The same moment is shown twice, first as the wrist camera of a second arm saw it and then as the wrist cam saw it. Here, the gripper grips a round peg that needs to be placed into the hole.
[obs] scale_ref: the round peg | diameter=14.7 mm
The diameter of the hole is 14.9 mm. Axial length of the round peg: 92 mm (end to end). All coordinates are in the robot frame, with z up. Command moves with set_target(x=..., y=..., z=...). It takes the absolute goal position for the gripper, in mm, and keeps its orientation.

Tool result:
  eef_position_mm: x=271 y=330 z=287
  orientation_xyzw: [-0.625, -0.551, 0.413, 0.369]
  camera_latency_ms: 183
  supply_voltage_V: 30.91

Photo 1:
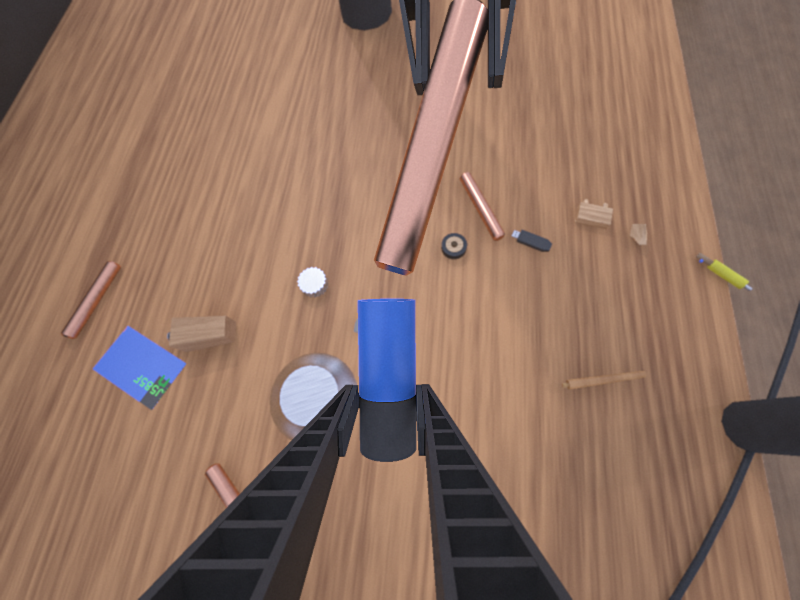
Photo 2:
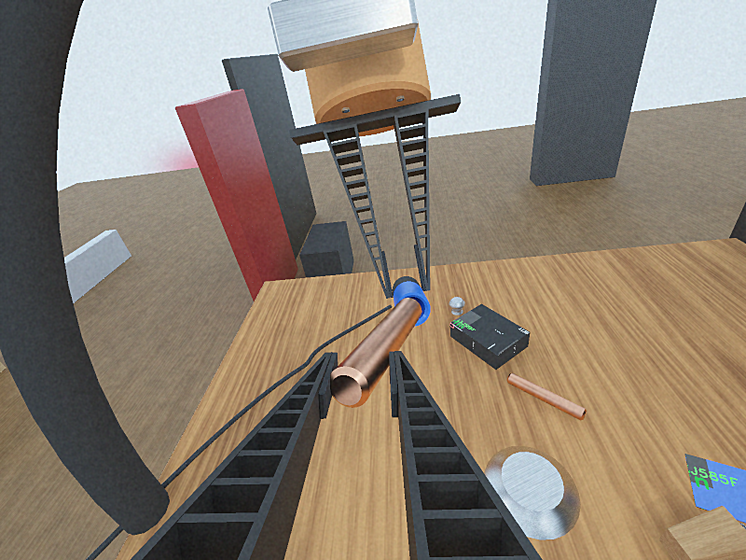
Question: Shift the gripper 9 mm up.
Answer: set_target(x=271, y=330, z=296)
